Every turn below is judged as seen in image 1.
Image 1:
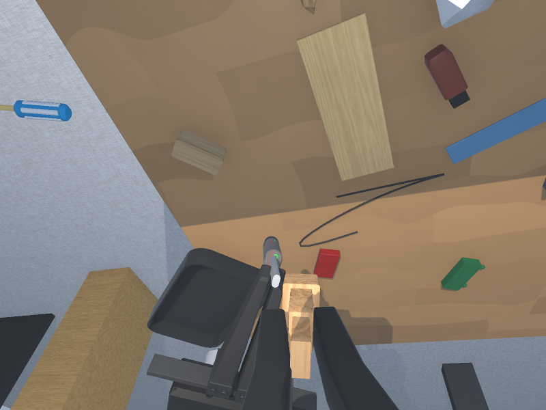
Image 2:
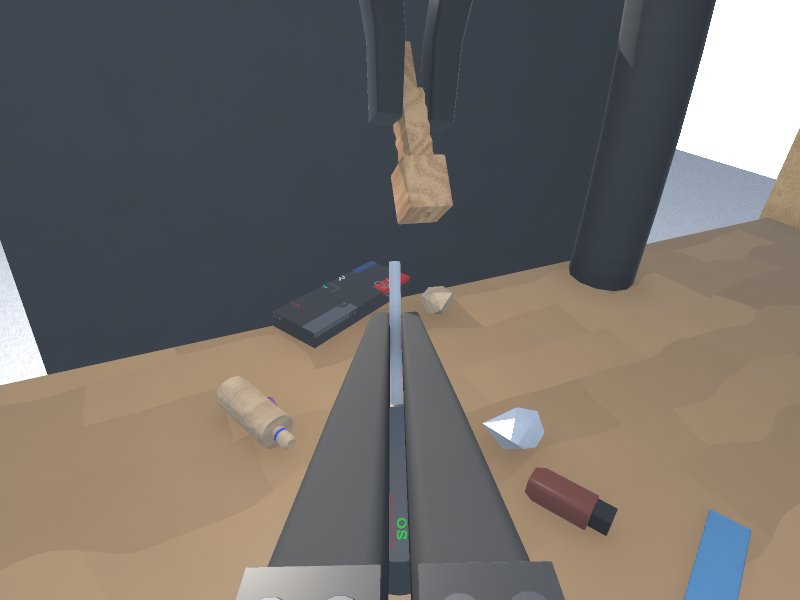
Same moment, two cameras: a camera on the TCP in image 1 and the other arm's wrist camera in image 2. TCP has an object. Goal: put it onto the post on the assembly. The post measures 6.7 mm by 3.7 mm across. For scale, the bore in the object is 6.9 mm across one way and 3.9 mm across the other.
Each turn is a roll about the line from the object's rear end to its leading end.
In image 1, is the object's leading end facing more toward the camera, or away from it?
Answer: Away
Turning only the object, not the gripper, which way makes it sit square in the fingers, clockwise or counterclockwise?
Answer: Counterclockwise
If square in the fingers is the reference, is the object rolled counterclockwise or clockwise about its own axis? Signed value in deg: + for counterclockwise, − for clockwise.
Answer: -4
